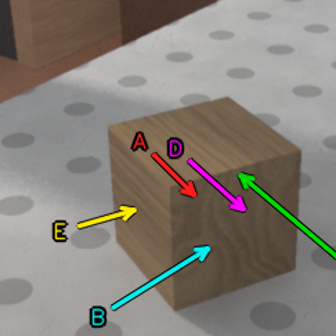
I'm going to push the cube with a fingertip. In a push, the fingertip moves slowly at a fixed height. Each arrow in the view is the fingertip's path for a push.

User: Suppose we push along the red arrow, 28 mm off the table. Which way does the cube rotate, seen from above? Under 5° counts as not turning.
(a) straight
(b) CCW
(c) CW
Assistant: a
